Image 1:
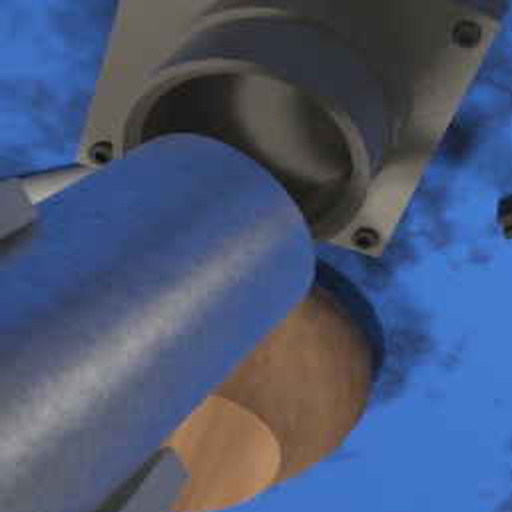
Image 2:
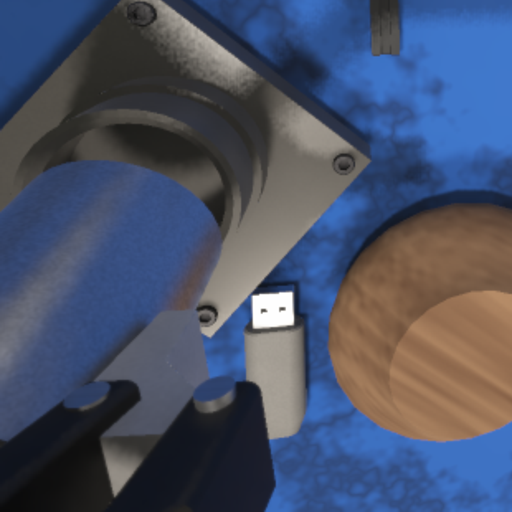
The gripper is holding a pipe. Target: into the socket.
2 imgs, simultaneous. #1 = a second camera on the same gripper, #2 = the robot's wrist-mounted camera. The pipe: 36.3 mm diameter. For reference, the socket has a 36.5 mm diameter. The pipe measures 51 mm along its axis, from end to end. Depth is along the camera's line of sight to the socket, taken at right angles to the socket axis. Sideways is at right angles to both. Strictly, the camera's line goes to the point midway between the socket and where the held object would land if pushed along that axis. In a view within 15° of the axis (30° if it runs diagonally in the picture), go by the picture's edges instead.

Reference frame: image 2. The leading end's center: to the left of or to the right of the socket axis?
Right

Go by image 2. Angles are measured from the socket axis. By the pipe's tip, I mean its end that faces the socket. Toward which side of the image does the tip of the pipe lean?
Right

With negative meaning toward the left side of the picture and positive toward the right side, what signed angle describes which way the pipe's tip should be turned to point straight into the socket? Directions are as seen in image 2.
-10°

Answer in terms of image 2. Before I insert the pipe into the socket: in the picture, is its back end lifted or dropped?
Dropped
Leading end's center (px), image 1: x=218, y=229
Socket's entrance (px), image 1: x=245, y=165
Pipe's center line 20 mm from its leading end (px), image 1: x=110, y=312
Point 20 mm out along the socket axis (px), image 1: x=196, y=239
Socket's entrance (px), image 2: x=132, y=205
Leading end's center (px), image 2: x=124, y=233
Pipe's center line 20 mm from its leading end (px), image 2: x=67, y=315
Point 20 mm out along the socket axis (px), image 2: x=94, y=246
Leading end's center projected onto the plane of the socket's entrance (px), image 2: x=147, y=206
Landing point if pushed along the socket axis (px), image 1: x=250, y=178

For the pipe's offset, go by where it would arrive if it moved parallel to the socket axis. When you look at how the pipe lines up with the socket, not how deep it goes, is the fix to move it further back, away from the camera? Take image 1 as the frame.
No
